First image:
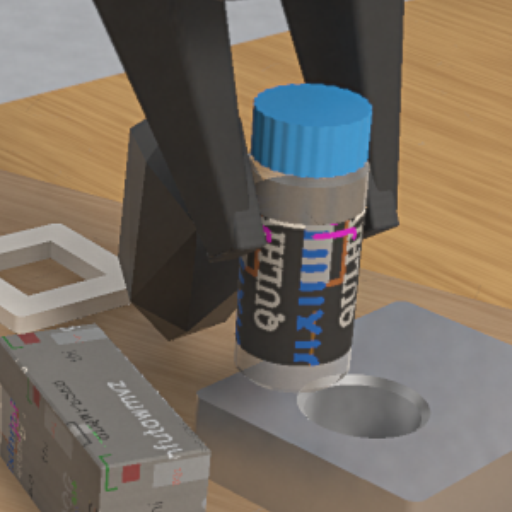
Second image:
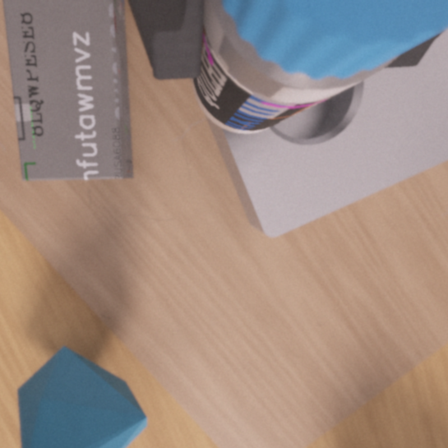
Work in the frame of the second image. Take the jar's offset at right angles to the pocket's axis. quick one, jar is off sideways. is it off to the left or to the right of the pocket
to the left

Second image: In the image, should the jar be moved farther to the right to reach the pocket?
Yes

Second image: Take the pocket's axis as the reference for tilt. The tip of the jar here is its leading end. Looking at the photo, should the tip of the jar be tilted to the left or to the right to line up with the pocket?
To the left.

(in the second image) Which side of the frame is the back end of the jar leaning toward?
Left

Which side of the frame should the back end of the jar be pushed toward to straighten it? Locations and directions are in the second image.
Right

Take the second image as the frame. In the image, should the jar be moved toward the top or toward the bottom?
Top

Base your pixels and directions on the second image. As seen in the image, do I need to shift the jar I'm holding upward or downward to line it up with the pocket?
upward
